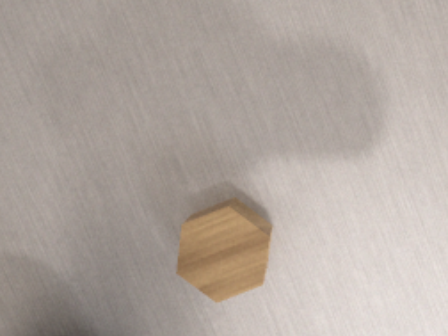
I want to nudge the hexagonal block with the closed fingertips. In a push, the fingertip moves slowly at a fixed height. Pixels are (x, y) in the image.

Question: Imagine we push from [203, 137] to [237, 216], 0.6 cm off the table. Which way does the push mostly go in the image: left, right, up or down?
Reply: down

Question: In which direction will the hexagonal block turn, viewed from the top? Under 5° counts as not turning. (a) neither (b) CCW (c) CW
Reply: c
